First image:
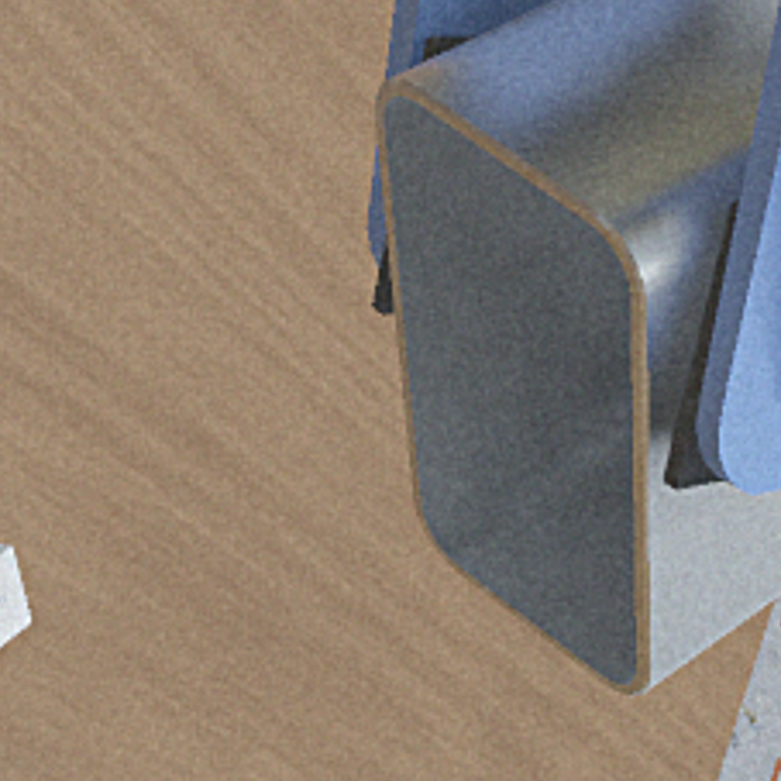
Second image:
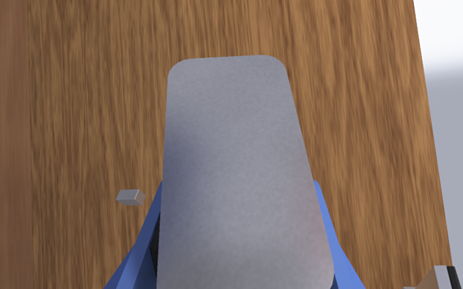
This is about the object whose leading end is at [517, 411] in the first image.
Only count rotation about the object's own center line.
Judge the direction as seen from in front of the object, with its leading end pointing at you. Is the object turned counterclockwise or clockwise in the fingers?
clockwise

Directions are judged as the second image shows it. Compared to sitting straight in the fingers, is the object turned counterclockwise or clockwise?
counterclockwise

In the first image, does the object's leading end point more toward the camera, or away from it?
toward
